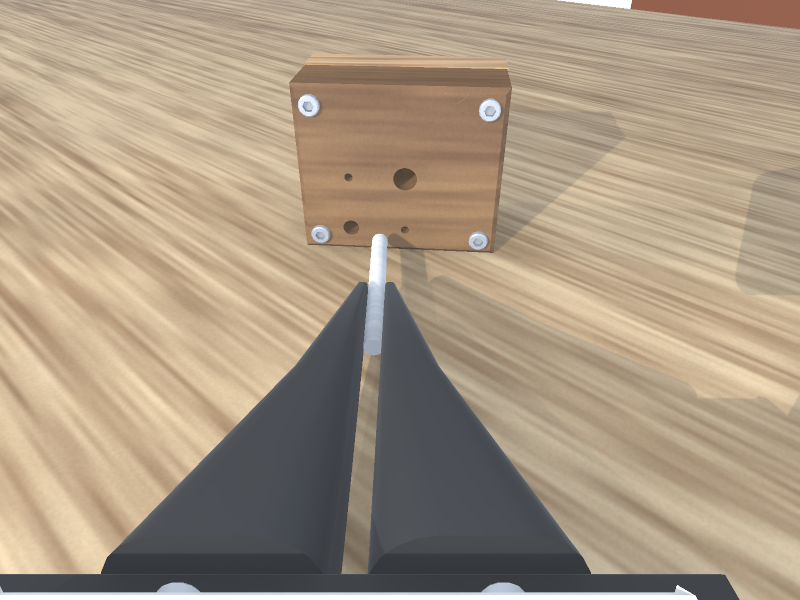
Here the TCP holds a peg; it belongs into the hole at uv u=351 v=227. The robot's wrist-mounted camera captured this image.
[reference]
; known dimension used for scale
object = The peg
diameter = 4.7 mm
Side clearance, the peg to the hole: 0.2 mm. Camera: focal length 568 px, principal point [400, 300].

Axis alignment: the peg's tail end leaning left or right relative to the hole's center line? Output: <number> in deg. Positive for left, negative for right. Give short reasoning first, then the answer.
Leading end at [379, 240]
50 mm back along its center line: [373, 342]
If it were straight, that would be at [355, 345]
The difference has a component of 16.4 px right
At about 4.22 px/mm, that's 16.4 / 4.22 = 3.9 mm
Its tail end leans asin(3.9 / 50) = 4° that way, so its leading end points left
=> -4
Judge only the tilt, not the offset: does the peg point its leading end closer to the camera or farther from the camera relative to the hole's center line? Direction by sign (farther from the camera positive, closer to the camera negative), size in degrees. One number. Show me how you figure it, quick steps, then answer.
If it were straight, the peg would be seen about 31° from end-on
It's seen about 29° from end-on
Its tail end leans 31 - 29 = 2° closer to the camera, so its leading end points farther from the camera
=> 2
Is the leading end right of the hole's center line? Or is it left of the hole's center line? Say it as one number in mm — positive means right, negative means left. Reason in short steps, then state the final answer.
Leading end at [379, 240], hole at [351, 227]
Gap along the axis ≈ 6.9 mm
Pushed straight in, it lands at [382, 229]
Its miss has a component of 30.4 px right
Scale that way ≈ 3.15 px/mm
Offset = 30.4 / 3.15 = 9.7 mm
=> 9.7
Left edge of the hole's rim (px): [343, 225]
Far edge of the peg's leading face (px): [377, 246]
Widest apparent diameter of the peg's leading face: 15 px
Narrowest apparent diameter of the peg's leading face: 13 px
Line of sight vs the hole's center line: 30°
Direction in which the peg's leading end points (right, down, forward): [0.00, -0.57, 0.82]
